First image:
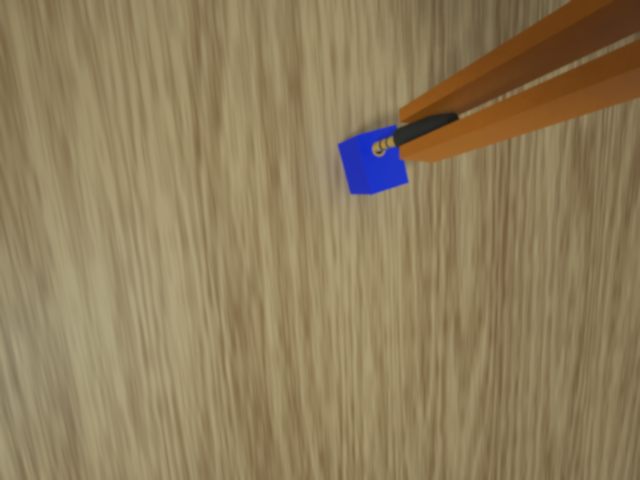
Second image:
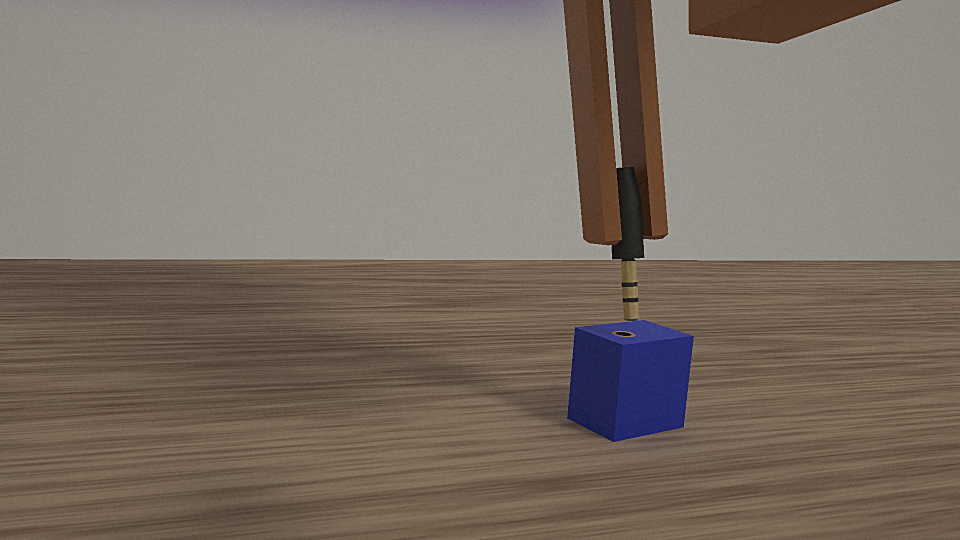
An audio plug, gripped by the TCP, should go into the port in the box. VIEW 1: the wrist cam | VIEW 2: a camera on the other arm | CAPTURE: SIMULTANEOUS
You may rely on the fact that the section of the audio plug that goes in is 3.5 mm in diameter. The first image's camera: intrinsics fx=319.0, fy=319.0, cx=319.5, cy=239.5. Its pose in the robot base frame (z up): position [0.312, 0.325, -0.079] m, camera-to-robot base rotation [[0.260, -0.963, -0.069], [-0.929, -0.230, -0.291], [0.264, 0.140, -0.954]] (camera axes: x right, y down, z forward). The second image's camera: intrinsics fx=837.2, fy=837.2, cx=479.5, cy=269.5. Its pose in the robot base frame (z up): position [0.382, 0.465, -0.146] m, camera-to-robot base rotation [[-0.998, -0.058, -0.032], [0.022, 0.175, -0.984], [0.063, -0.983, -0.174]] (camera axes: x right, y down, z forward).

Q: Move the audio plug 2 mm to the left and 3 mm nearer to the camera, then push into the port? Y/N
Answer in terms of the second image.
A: No. That move goes the wrong way. Swing the audio plug's rear end 8.4° to the right and 7.6° nearer to the camera, pivoting on its leading end. Move the audio plug 2 mm to the left and 3 mm further from the camera. Then slide it straight in.
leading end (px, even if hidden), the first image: (375, 147)
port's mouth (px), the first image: (378, 149)
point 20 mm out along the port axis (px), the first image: (406, 140)
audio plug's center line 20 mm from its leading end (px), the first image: (415, 134)
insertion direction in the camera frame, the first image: [-0.26, -0.14, 0.95]
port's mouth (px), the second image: (623, 334)
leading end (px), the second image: (631, 320)
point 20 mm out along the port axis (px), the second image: (631, 248)
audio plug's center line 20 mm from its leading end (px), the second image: (626, 232)
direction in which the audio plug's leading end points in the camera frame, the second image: [0.06, 1.00, 0.02]
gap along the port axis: 4 mm
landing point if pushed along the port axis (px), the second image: (629, 337)
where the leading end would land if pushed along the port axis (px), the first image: (371, 148)
